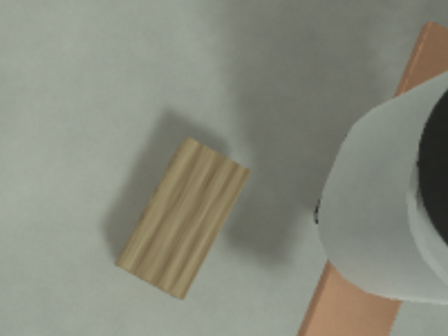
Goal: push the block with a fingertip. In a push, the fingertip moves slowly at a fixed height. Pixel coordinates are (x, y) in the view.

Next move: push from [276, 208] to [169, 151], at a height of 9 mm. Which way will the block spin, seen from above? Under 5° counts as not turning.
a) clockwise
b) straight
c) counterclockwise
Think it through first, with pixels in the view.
In the view, it goes mostly left.
The center of mass is at [179, 219].
The push's line passes above the center of mass.
Pushing left, above the center of mass, turns it counterclockwise.
Answer: c
